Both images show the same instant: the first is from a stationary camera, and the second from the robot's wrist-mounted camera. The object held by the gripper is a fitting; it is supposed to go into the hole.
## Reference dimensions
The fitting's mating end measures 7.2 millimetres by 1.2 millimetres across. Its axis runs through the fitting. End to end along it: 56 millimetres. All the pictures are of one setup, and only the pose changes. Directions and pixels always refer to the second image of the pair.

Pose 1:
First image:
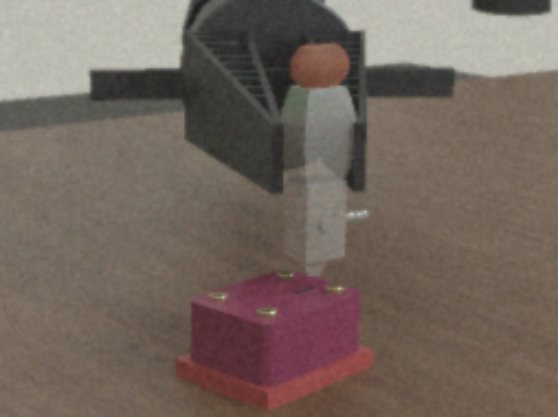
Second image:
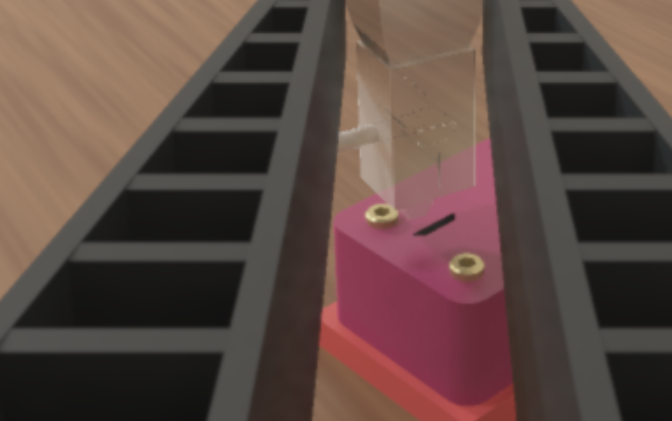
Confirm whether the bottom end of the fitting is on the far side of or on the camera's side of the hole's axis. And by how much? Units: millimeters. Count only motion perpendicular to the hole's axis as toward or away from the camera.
2.2 mm to the camera's side

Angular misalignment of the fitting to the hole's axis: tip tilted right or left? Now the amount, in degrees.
0.0 degrees

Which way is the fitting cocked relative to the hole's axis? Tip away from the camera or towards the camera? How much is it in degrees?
0.0 degrees
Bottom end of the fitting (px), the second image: (418, 216)
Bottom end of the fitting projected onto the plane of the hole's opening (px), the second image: (418, 235)
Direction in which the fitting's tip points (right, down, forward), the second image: [0.02, 0.94, 0.34]

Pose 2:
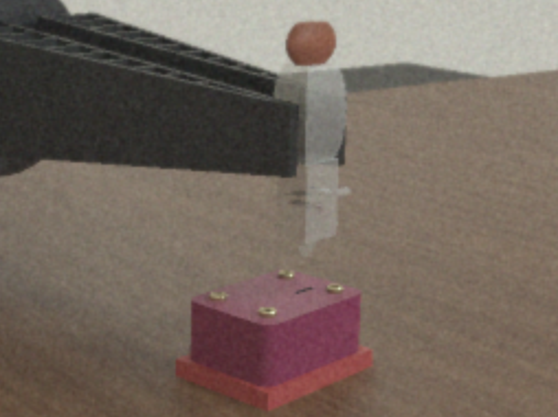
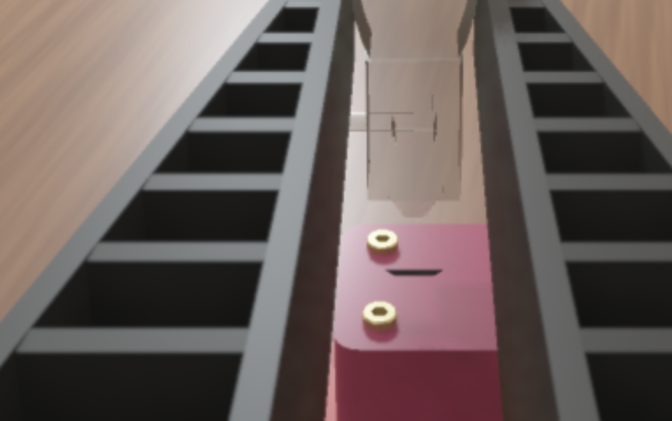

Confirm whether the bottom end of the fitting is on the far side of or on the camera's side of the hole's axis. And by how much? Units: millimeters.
0.0 mm

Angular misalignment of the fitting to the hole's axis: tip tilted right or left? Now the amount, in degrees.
0.0 degrees

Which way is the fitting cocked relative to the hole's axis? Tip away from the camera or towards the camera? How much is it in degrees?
0.0 degrees
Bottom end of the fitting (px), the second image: (414, 216)
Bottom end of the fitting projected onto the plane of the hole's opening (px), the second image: (414, 272)
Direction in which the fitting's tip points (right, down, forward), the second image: [0.00, 0.94, 0.34]

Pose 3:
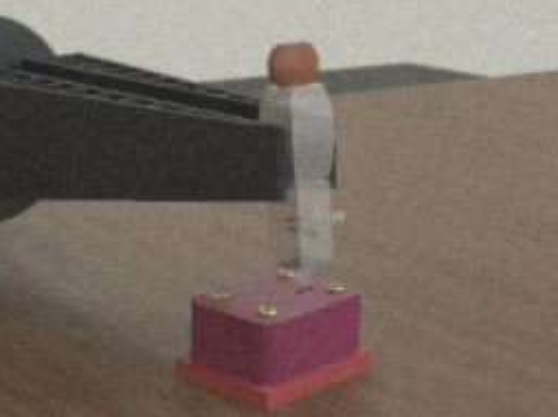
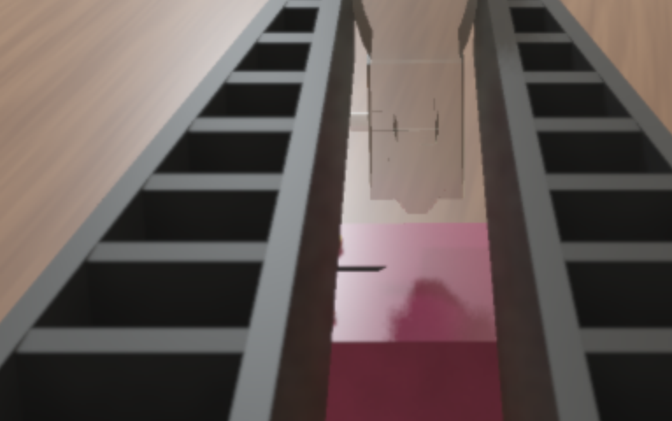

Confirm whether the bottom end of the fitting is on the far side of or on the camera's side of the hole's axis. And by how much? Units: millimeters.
5.7 mm to the far side

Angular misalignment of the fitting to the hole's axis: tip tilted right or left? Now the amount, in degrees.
0.5 degrees right

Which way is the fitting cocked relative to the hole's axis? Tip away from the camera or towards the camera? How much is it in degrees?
5.4 degrees away
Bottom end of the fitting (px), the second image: (417, 213)
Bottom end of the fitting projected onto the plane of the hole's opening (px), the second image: (417, 244)
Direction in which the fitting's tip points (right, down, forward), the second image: [0.01, 0.93, 0.37]

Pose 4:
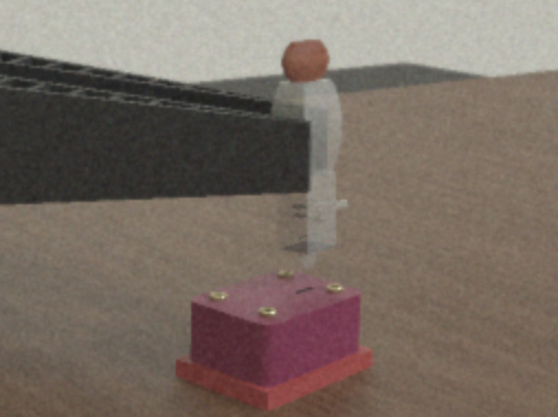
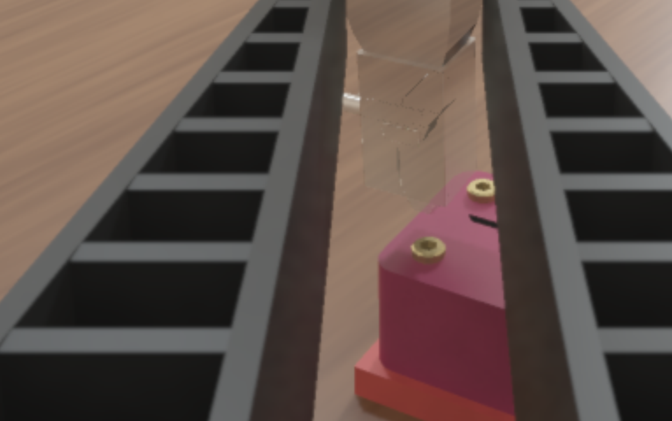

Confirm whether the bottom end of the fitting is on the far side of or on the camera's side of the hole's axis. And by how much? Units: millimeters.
1.7 mm to the camera's side

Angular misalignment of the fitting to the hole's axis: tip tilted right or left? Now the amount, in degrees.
1.7 degrees right

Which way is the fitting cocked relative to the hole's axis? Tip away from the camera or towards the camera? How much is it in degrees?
2.6 degrees away
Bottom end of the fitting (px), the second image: (422, 210)
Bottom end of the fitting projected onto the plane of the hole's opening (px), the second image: (422, 230)
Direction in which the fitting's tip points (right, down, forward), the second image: [0.03, 0.92, 0.38]

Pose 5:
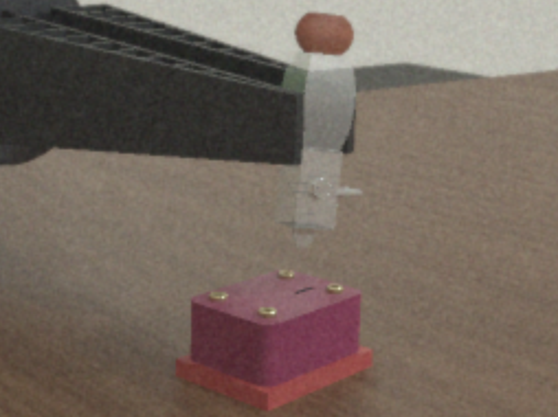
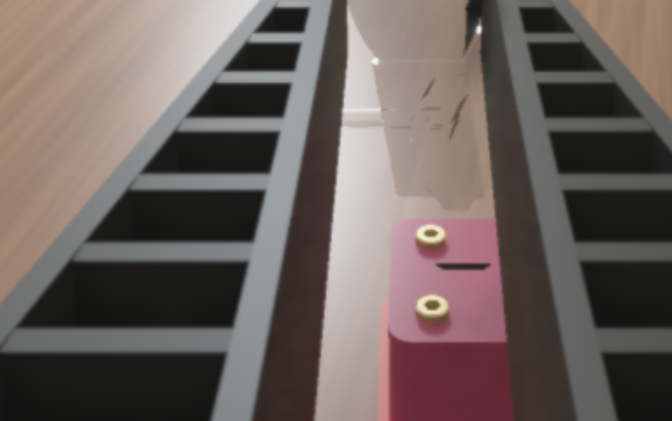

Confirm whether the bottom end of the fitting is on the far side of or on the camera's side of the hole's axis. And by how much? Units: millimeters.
2.4 mm to the camera's side

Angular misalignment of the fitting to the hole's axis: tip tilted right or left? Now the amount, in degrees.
8.7 degrees right

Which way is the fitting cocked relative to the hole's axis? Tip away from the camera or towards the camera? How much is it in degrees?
1.8 degrees away
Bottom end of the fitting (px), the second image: (455, 210)
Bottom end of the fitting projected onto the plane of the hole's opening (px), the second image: (454, 277)
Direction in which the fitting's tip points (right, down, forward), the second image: [0.15, 0.92, 0.37]

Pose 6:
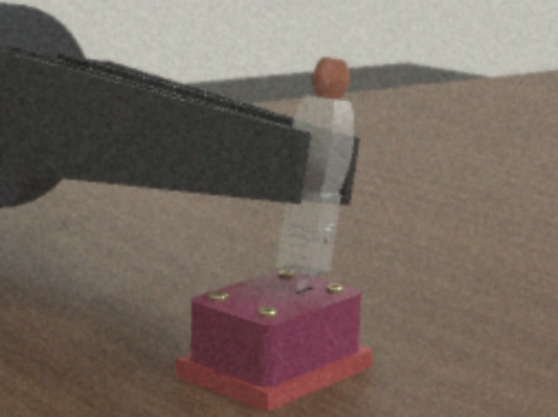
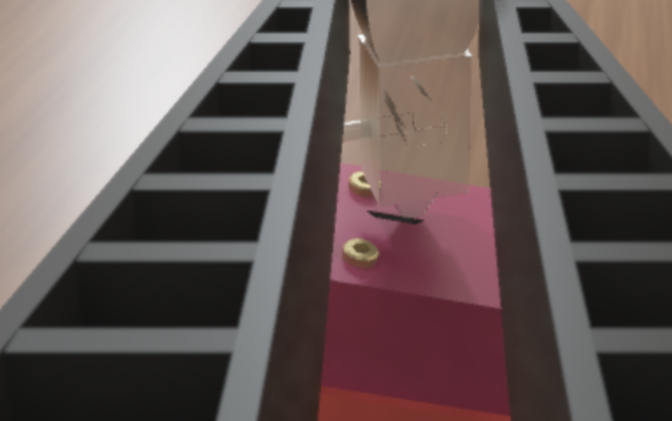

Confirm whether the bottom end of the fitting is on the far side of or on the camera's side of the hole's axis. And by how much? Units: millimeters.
0.7 mm to the far side

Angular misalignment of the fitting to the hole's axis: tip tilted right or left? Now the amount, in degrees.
11.1 degrees right

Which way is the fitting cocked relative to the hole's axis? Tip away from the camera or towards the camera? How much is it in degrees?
1.9 degrees away
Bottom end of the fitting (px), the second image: (414, 216)
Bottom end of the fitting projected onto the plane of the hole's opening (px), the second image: (413, 219)
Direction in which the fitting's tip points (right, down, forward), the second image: [0.00, 0.94, 0.34]
